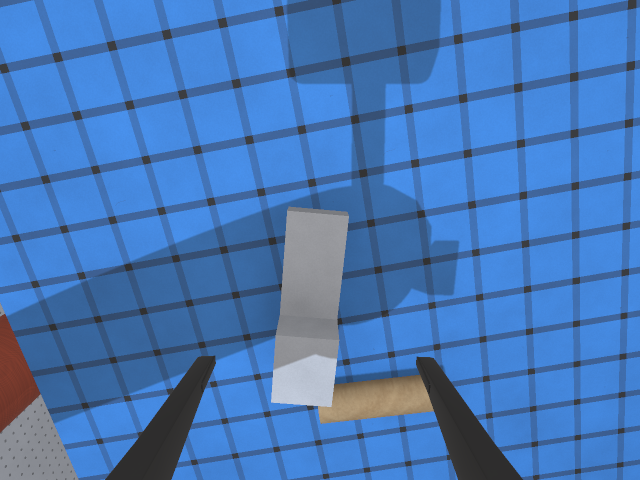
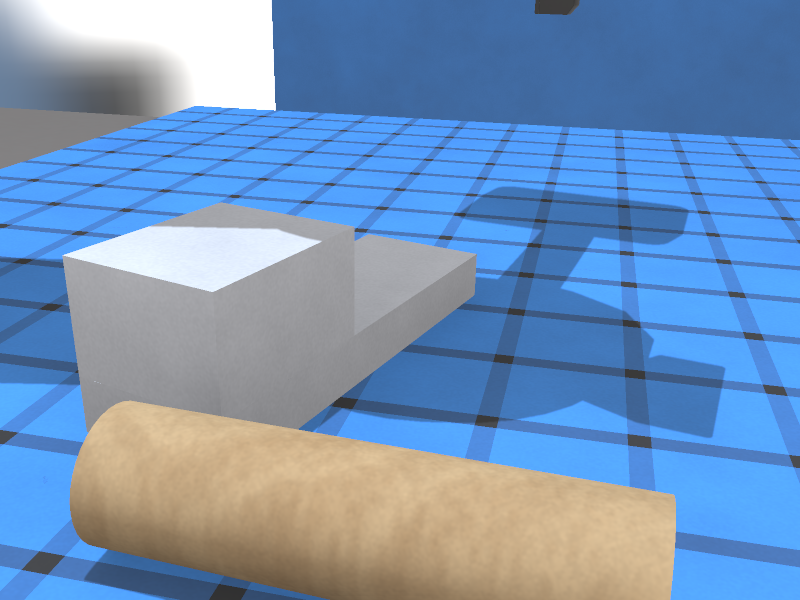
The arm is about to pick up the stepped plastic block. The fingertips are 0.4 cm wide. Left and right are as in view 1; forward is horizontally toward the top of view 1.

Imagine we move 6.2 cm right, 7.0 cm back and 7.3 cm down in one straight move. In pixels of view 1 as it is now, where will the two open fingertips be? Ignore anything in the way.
(343, 389) and (475, 390)

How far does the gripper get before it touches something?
About 6.9 cm
